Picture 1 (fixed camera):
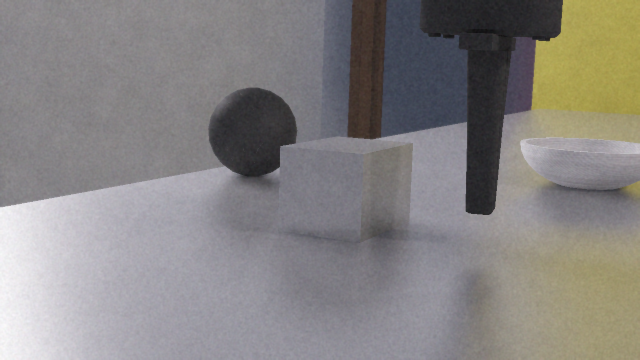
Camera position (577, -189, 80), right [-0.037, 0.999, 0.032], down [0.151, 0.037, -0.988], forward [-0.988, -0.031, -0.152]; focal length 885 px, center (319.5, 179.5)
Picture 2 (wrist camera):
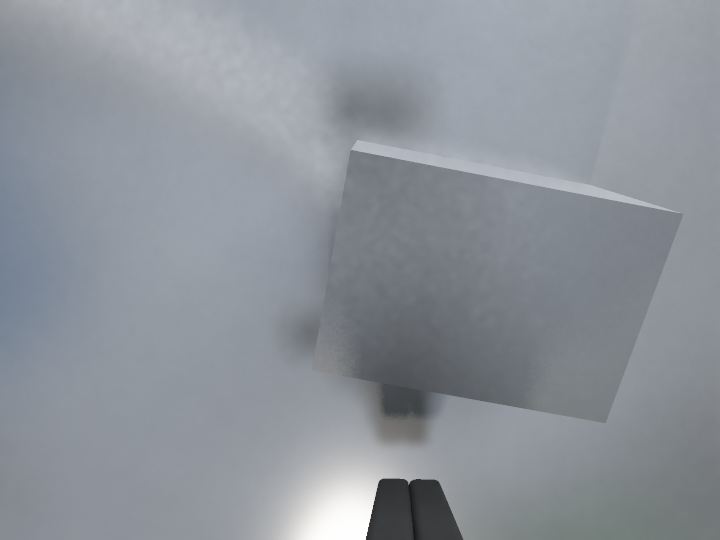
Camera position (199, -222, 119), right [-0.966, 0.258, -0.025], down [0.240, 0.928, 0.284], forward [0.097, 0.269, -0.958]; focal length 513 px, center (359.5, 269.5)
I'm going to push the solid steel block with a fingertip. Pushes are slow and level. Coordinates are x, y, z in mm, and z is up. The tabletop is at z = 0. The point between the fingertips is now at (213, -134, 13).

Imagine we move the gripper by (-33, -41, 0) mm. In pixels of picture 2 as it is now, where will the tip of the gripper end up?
(512, 310)

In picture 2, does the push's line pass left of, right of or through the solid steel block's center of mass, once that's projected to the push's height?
Right of it

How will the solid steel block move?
It slides, and turns counterclockwise by about 20° (seen from above).

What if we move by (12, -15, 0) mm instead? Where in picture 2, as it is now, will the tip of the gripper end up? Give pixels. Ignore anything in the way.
(345, 454)
